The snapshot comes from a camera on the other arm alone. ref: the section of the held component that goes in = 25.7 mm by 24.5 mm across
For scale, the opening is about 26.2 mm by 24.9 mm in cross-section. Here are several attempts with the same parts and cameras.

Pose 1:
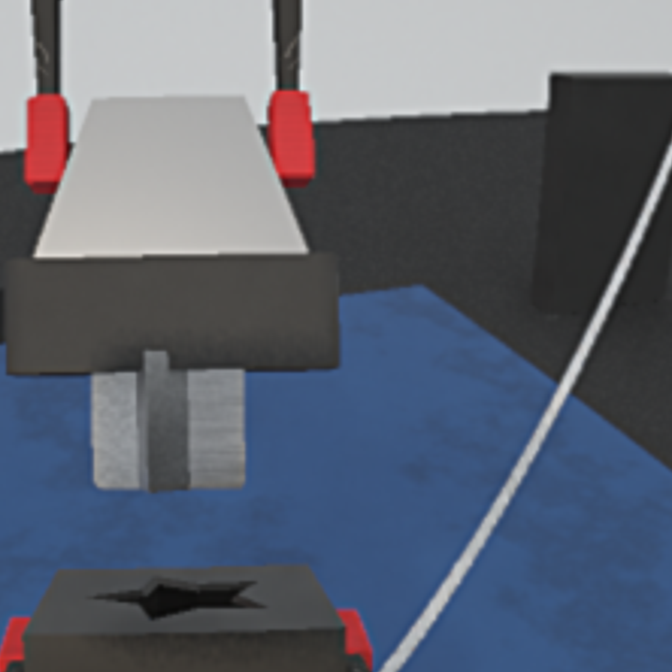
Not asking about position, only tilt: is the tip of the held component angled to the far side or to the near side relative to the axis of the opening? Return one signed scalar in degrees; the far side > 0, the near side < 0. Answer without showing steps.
-3

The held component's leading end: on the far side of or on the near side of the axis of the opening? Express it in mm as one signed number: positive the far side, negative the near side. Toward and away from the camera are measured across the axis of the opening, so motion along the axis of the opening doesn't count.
8.4

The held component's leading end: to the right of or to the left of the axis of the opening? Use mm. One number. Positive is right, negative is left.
-0.8

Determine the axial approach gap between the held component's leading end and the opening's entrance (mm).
16.5 mm

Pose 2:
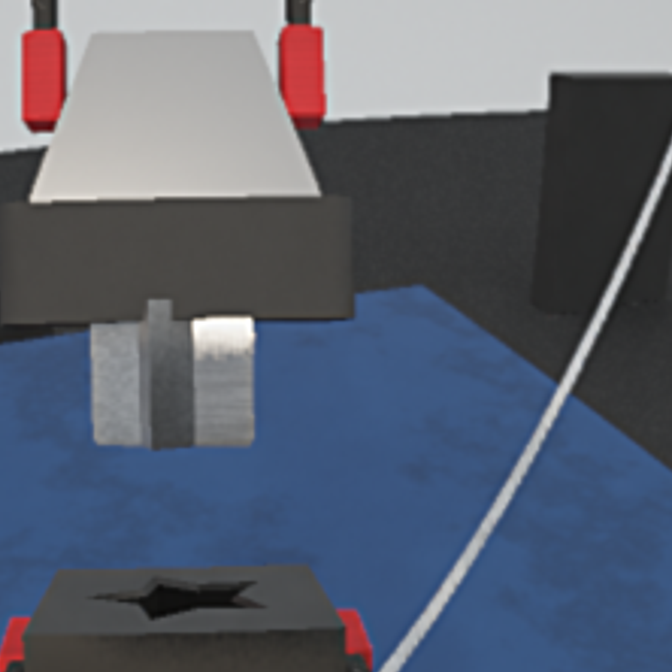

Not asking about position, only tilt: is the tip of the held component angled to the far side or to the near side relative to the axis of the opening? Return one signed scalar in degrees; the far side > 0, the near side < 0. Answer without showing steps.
0

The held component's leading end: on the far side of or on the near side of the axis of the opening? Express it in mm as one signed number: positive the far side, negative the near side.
0.0

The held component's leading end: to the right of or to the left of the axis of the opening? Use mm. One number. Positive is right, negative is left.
0.0

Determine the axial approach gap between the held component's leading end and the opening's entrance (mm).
24.4 mm

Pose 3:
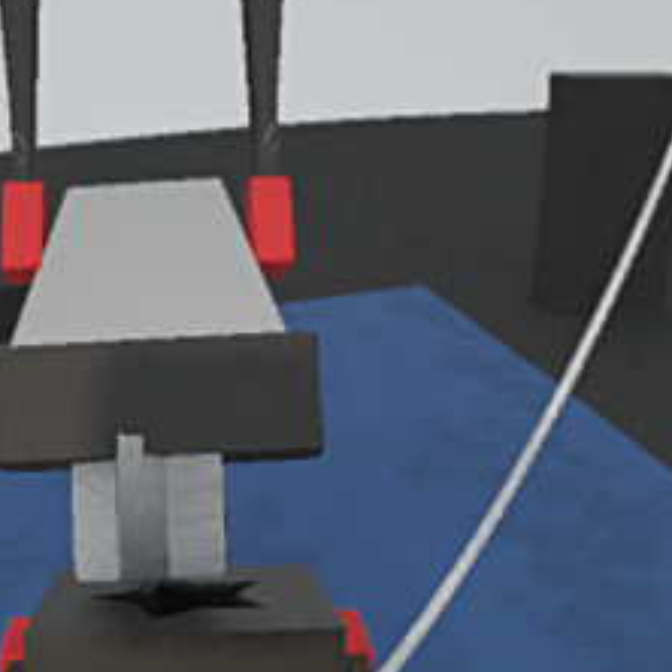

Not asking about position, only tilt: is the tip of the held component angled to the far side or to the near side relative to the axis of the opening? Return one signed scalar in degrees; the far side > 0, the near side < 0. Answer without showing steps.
-11

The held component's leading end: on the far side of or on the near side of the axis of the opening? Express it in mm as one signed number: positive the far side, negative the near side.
1.0

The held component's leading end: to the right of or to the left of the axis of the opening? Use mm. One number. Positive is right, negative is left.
-3.8

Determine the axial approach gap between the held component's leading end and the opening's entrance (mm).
2.7 mm

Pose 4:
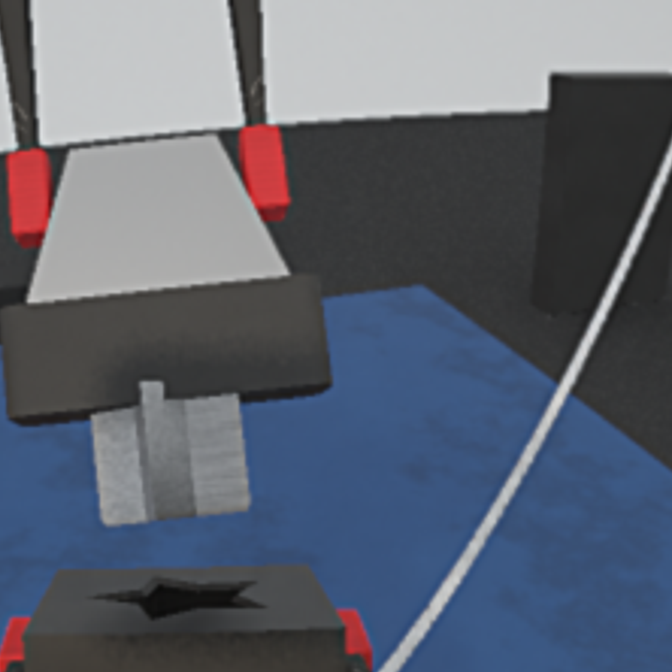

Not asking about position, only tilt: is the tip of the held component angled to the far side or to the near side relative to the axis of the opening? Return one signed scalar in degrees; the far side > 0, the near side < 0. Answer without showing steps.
-9

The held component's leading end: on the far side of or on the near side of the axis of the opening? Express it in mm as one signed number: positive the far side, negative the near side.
9.8

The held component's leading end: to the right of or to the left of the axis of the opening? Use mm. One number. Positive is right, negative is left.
0.2

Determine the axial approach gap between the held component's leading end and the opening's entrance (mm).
11.0 mm

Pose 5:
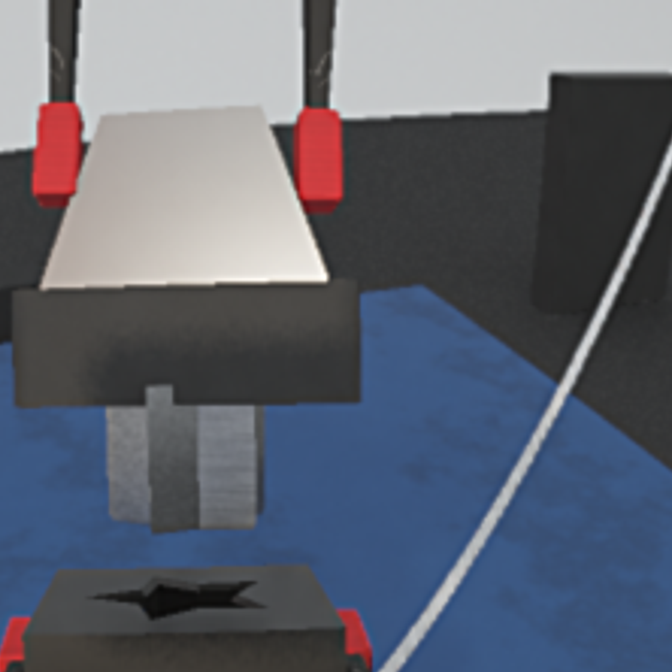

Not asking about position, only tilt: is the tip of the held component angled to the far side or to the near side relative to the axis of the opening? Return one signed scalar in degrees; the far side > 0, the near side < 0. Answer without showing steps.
0

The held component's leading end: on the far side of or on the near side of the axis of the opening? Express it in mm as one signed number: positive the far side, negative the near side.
1.3

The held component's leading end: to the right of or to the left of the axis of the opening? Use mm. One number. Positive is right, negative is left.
1.7

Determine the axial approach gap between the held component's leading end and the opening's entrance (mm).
11.7 mm

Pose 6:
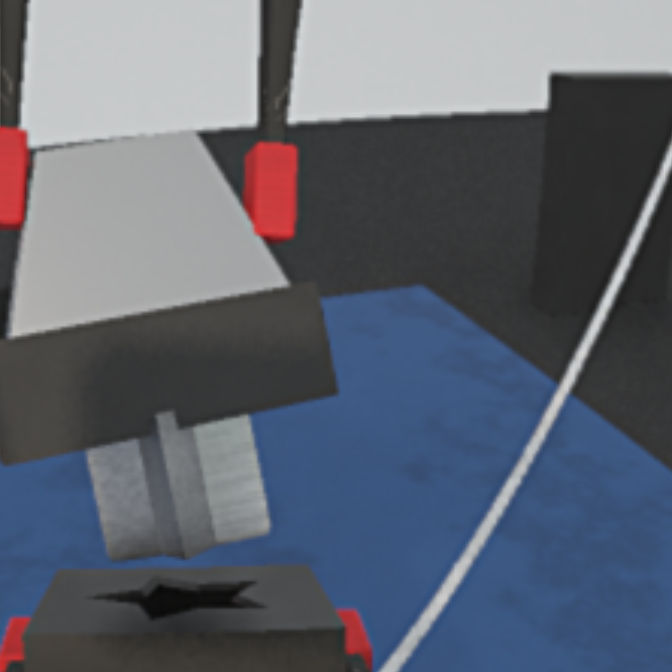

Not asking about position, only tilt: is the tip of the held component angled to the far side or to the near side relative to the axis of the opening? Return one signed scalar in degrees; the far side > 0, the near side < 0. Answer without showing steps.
-1

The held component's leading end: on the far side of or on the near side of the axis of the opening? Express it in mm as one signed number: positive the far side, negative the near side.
1.5

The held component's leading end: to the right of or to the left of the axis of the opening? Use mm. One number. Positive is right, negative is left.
1.5

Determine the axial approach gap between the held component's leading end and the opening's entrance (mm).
8.1 mm

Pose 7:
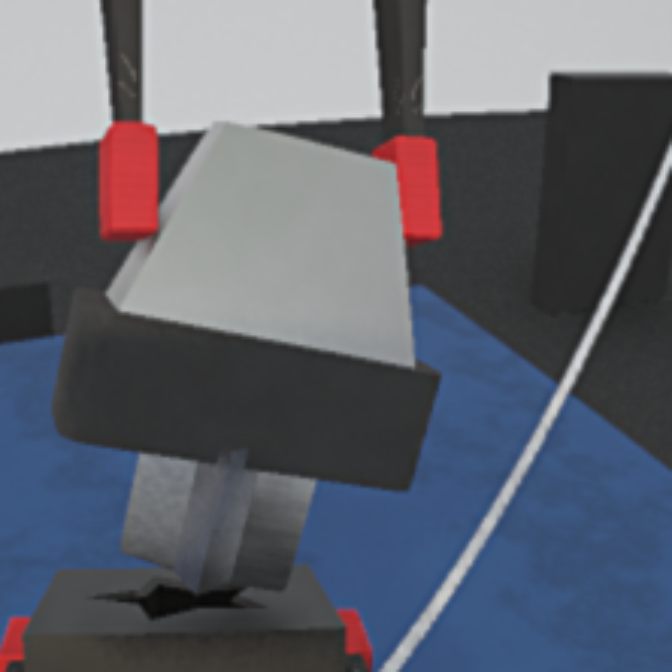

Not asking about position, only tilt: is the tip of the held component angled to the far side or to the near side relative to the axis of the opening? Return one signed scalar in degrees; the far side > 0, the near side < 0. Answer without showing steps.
10

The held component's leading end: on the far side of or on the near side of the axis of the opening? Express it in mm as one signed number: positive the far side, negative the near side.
-4.9

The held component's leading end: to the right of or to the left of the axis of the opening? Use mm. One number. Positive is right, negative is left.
3.3

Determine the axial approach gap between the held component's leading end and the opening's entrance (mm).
6.2 mm
